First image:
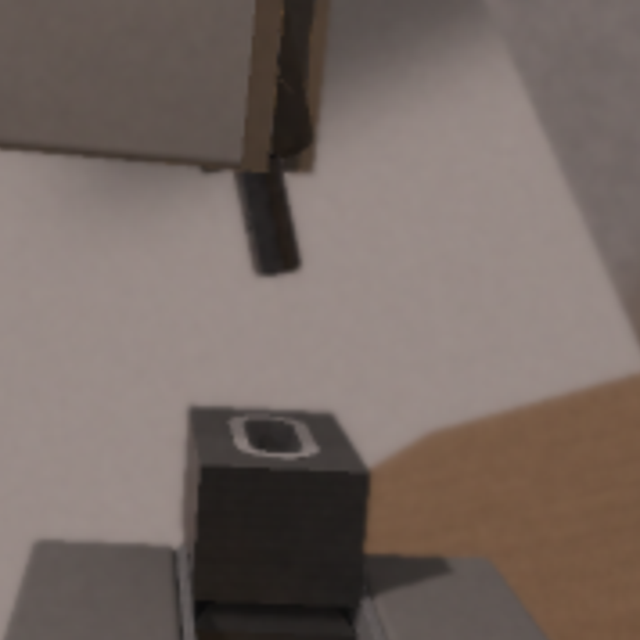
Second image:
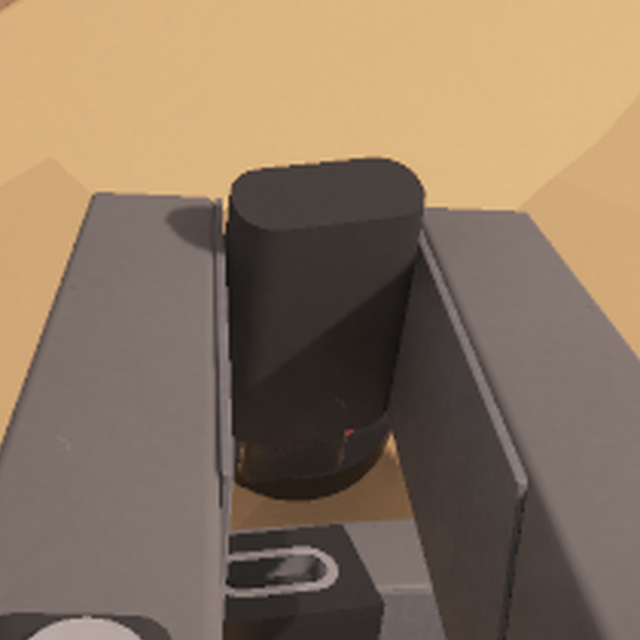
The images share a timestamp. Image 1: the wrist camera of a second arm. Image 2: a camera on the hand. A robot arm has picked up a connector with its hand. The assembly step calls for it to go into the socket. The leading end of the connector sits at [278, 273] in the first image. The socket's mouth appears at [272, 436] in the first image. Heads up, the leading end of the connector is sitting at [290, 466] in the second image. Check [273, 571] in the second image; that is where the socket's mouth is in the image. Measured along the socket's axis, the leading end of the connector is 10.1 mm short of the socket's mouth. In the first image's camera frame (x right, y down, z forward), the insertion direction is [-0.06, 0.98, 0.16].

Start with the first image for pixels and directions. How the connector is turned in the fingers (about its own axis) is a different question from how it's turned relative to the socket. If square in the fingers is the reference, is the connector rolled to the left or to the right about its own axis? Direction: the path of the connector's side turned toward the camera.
right
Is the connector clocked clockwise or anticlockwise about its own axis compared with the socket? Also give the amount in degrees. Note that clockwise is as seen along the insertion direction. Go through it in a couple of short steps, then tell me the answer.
Across its tip, its midline runs from [258, 277] to [298, 269]
Matched to the socket, that would run from [258, 277] to [298, 269]
So it's rolled about 0°
=> 0 degrees
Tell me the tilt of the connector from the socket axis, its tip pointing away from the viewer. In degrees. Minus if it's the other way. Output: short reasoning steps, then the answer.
If it were straight, the connector would be seen about 83° from end-on
It's seen about 88° from end-on
Its rear end leans 88 - 83 = 5° away from the viewer, so its tip points toward the viewer
=> -5
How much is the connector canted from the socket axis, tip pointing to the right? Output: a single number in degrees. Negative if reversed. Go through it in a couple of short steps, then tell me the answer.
Tip at [278, 273]
10 mm back along its center line: [245, 111]
If it were straight, that would be at [289, 107]
The difference has a component of 44.6 px to the left
At about 16.67 px/mm, that's 44.6 / 16.67 = 2.7 mm
Its rear end leans asin(2.7 / 10) = 16° that way, so its tip points to the right
=> 16
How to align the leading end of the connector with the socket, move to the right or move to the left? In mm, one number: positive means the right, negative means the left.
0.3
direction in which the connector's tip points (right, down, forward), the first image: [0.20, 0.98, 0.06]
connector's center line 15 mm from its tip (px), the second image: [310, 328]
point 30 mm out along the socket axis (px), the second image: [322, 233]
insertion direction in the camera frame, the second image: [-0.12, 0.96, 0.26]
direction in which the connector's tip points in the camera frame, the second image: [-0.08, 0.85, 0.52]
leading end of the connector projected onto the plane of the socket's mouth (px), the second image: [275, 574]
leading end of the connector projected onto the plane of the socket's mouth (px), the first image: [266, 435]
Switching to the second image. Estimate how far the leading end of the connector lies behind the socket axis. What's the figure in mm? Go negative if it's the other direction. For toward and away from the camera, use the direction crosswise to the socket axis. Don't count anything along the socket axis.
-0.3
